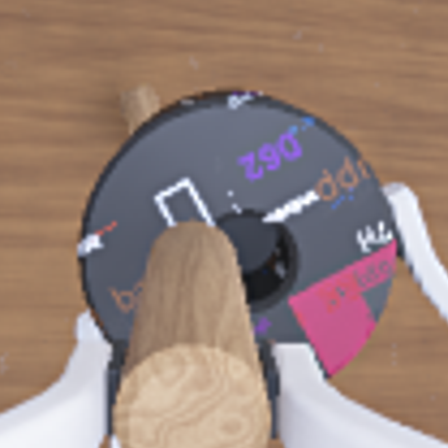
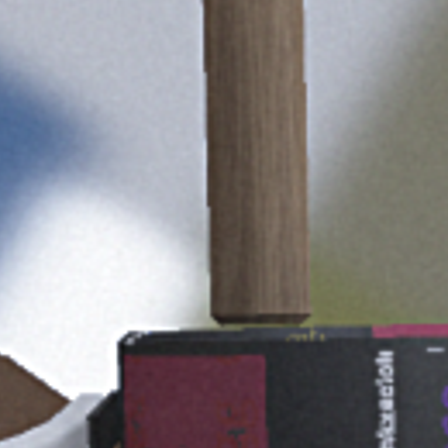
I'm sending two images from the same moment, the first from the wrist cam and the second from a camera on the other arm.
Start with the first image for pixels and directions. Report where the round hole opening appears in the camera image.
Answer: (246,262)
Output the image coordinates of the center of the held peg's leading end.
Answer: (192,262)
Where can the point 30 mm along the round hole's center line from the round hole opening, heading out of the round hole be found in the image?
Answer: (254,293)
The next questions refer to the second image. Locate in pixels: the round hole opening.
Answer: (318,327)
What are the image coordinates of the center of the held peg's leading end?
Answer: (261,325)
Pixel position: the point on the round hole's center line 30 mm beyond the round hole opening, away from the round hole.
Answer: (314,171)
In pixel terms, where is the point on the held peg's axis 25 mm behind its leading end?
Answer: (258,199)
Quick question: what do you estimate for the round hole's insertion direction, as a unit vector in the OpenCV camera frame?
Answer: [0.02, 1.00, 0.02]
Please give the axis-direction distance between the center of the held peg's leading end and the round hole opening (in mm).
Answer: 1
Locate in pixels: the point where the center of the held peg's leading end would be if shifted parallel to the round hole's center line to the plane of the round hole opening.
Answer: (261,328)
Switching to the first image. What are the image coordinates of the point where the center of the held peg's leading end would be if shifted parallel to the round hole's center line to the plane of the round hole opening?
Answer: (192,262)
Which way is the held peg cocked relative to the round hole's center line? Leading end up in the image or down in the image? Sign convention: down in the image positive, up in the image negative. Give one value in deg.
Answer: 0
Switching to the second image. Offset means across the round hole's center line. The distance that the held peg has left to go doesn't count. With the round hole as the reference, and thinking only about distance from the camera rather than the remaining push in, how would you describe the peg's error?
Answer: Further from the camera than the target
